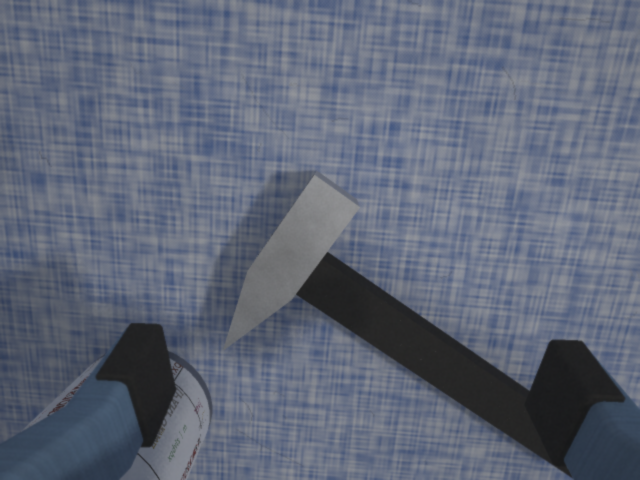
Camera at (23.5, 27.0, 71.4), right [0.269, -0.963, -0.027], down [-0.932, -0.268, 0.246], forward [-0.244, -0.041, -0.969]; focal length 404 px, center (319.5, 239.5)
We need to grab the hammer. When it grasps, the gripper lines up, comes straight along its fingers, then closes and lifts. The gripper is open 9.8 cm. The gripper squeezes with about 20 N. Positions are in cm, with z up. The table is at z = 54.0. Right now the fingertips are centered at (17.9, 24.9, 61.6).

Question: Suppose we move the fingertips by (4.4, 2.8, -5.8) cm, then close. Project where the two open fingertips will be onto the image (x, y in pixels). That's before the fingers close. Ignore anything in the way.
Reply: (177, 160) and (436, 168)

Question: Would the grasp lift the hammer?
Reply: No

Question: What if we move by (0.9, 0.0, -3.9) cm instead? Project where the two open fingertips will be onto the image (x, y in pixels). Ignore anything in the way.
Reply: (217, 278) and (491, 288)

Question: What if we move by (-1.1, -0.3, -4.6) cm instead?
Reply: (218, 322) and (472, 332)

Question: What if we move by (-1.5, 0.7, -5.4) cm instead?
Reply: (197, 316) and (437, 325)

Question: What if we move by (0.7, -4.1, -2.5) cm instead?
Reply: (325, 333) and (625, 345)

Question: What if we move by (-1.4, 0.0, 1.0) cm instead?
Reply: (146, 424) and (532, 441)

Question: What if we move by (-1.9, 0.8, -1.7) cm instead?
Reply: (156, 374) and (461, 387)
